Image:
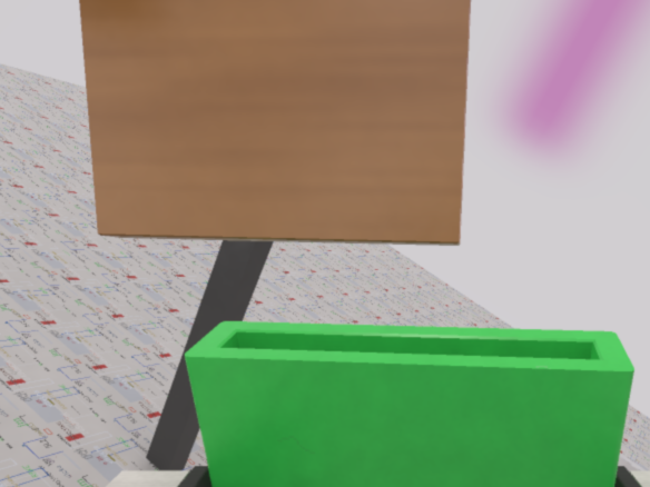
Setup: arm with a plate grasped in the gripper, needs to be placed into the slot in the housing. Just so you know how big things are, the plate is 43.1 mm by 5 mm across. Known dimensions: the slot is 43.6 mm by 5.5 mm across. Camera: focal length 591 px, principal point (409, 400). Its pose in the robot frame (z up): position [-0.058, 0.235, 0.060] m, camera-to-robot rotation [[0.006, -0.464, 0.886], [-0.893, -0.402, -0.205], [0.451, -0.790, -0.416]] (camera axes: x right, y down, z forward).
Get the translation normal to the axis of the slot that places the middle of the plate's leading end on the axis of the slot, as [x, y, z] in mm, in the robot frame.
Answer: [-7.0, -13.3, 7.0]
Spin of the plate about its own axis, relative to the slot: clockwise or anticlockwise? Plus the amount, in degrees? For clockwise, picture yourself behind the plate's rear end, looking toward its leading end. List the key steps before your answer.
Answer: Across its leading end, its midline runs from (110, 236) to (459, 244)
Matched to the slot, that would run from (111, 236) to (459, 244)
So it's rolled about 1° anticlockwise
So: anticlockwise, 1 deg
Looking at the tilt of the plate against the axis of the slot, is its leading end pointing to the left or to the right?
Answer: left
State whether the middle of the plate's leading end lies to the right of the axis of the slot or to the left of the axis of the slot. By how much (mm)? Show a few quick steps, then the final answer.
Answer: Leading end at (279, 240), slot at (405, 343)
Gap along the axis ≈ 10.6 mm
Pushed straight in, it lands at (289, 324)
Its miss has a component of 114.4 px to the left
Scale that way ≈ 8.19 px/mm
Offset = 114.4 / 8.19 = 14.0 mm
So: left, 14.0 mm
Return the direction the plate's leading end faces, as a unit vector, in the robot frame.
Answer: [-0.27, -0.41, -0.87]
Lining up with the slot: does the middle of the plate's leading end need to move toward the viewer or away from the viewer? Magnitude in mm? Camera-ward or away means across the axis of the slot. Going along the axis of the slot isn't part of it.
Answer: toward, 8.9 mm
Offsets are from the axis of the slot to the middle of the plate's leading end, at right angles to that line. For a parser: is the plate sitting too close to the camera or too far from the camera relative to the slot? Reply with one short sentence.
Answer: It is too far from the camera.
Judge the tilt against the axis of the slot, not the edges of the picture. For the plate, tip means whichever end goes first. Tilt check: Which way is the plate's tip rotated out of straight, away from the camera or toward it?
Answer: The tip is rotated 15° toward the camera.
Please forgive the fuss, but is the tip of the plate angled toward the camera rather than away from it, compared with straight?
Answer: Yes
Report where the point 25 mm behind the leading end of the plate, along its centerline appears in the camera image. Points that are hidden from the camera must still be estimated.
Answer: (275, 8)
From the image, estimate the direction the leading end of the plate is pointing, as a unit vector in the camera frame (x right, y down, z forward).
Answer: [-0.03, 0.98, 0.21]
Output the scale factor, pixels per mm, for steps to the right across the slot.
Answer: 8.5
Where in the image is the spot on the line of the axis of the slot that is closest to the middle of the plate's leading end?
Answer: (403, 252)
